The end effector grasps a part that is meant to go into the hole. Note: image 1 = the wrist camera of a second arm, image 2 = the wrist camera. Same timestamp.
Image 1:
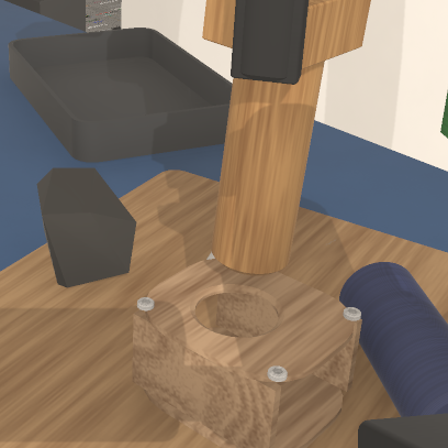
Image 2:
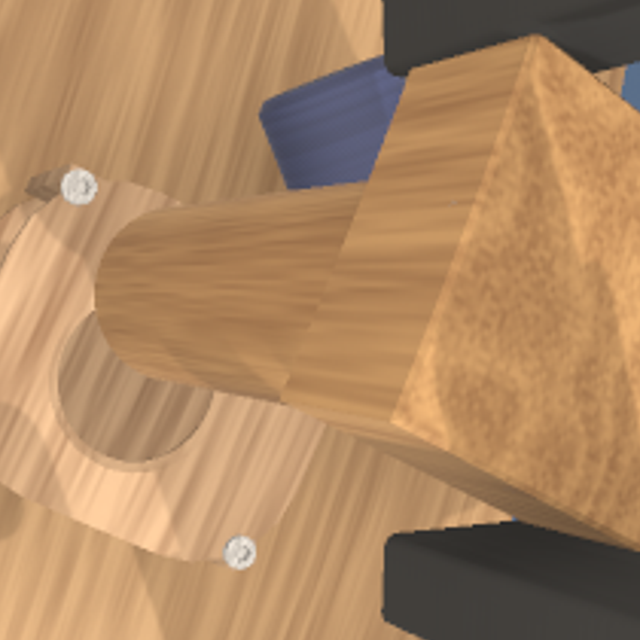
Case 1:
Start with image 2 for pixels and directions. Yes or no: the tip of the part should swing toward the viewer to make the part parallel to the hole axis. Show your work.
If it were straight, the part would be seen about 20° from end-on
It's seen about 24° from end-on
Its rear end leans 24 - 20 = 4° away from the viewer, so its tip points toward the viewer
Answer: No
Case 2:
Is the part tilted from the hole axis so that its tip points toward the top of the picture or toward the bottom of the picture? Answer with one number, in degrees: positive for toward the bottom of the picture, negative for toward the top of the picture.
1
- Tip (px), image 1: [249, 257]
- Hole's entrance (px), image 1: [236, 309]
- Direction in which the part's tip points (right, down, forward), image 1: [-0.06, 0.89, 0.45]
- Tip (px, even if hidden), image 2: [170, 294]
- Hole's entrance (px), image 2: [140, 379]
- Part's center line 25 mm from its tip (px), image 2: [248, 296]
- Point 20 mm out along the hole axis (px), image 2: [186, 391]
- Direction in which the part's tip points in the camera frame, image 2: [-0.32, -0.02, 0.95]
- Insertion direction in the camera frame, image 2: [-0.27, -0.02, 0.96]
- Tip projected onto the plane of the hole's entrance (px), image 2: [144, 292]
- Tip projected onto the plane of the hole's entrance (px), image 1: [246, 287]
